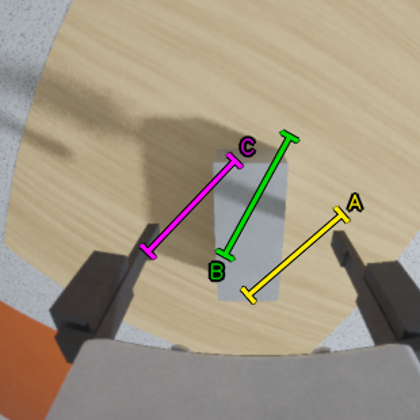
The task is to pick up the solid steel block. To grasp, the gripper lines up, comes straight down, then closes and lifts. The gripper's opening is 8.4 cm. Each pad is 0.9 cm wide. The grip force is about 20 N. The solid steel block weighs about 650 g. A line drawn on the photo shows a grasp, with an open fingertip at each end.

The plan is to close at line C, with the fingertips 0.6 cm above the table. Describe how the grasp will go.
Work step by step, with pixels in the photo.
Open fingertips: (147, 251) and (234, 160)
Way in: a finger hits the solid steel block at (228, 164).
Answer: A finger hits the solid steel block on the way in.
